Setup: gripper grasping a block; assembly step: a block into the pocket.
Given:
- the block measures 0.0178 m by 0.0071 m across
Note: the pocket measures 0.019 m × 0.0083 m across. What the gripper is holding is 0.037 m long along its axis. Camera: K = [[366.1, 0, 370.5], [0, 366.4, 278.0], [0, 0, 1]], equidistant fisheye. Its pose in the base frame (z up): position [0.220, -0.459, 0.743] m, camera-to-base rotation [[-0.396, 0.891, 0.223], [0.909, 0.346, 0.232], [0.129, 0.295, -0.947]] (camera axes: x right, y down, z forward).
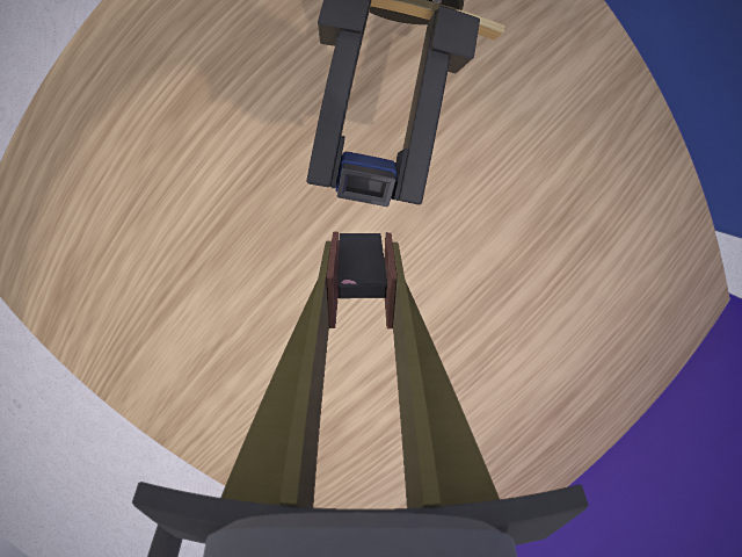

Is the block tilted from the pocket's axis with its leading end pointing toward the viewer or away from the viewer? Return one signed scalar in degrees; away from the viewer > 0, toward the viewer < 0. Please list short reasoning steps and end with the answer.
Leading end at [360, 238]
30 mm back along its center line: [362, 281]
If it were straight, that would be at [358, 280]
The difference has a component of 0.5 px away from the viewer
At about 2.11 px/mm, that's 0.5 / 2.11 = 0.2 mm
Its back end leans asin(0.2 / 30) = 0° that way
So: 0
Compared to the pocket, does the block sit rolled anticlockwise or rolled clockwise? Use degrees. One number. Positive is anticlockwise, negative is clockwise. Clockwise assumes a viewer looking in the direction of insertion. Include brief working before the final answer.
Across its leading end, its midline runs from [342, 239] to [378, 238]
Matched to the pocket, that would run from [342, 236] to [377, 241]
So it's rolled about 11° anticlockwise
So: +11
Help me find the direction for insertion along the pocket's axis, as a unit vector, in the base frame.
[-0.36, -0.03, -0.93]
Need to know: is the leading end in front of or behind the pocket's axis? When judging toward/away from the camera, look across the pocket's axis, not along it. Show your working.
Leading end at [360, 238], pocket at [365, 188]
Gap along the axis ≈ 29.7 mm
Pushed straight in, it lands at [361, 208]
Its miss has a component of 20.5 px away from the viewer
Scale that way ≈ 1.79 px/mm
Offset = 20.5 / 1.79 = 11.5 mm
So: Behind
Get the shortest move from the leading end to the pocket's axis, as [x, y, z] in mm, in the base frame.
[-10.6, -2.5, 4.2]
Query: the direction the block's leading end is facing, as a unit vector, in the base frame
[-0.35, -0.07, -0.93]
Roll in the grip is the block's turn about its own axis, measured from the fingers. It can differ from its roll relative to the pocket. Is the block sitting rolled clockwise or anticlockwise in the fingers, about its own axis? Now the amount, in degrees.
0°
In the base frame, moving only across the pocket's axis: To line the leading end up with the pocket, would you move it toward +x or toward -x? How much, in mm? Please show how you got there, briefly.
Move to the right ≈ 2.1 mm, along [-0.37, 0.92, 0.11]
Move away from the viewer ≈ -11.4 mm, along [0.86, 0.38, -0.35]
x: 2.1 × -0.37 + -11.4 × 0.86 = -10.6 mm
So: -x, 10.6 mm
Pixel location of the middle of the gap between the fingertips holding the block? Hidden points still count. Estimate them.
[361, 256]
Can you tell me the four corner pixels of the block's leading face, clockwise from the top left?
[341, 234], [378, 233], [378, 243], [342, 244]
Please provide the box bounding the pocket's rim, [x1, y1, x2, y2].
[345, 177, 386, 199]
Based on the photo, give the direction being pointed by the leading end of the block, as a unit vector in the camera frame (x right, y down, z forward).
[-0.05, -0.61, 0.79]
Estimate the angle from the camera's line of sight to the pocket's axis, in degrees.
23°
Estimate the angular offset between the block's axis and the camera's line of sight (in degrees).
32°
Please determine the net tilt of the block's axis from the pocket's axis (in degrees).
2°
